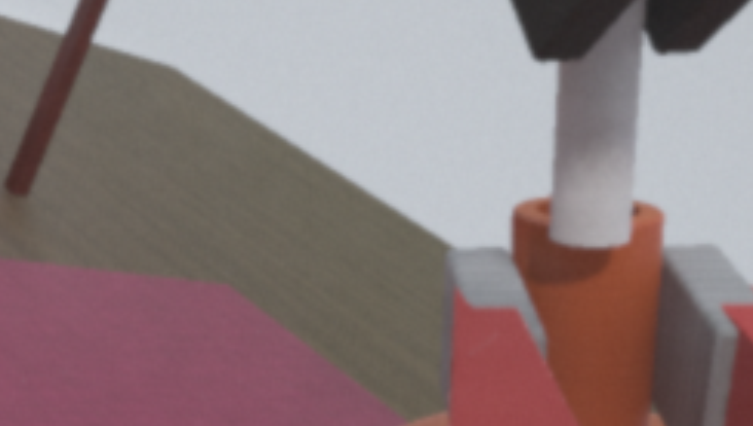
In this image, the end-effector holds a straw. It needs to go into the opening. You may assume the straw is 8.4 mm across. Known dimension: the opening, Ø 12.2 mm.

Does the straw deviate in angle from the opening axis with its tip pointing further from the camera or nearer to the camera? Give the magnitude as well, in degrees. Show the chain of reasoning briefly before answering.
Tip at (589, 237)
10 mm back along its center line: (594, 144)
If it were straight, that would be at (594, 144)
The difference has a component of 0.0 px further from the camera
At about 1.51 px/mm, that's 0.0 / 1.51 = 0.0 mm
Its rear end leans asin(0.0 / 10) = 0° that way
Answer: 0°
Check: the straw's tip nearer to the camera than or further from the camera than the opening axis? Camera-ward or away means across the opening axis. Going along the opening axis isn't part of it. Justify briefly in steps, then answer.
Tip at (589, 237), opening at (587, 209)
Gap along the axis ≈ 0.2 mm
Pushed straight in, it lands at (589, 238)
Its miss has a component of 29.5 px nearer to the camera
Scale that way ≈ 1.91 px/mm
Offset = 29.5 / 1.91 = 15.4 mm
Answer: Nearer
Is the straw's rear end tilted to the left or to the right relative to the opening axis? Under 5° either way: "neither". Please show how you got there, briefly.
Tip at (589, 237)
10 mm back along its center line: (594, 144)
If it were straight, that would be at (594, 144)
The difference has a component of 0.0 px to the right
At about 9.81 px/mm, that's 0.0 / 9.81 = 0.0 mm
Its rear end leans asin(0.0 / 10) = 0° that way
Answer: neither
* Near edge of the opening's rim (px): (586, 220)
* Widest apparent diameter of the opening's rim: 106 px
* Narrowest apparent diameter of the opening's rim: 21 px
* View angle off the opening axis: 78°
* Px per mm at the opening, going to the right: 8.7
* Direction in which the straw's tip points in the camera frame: [0.01, 0.96, 0.29]
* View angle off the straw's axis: 77°
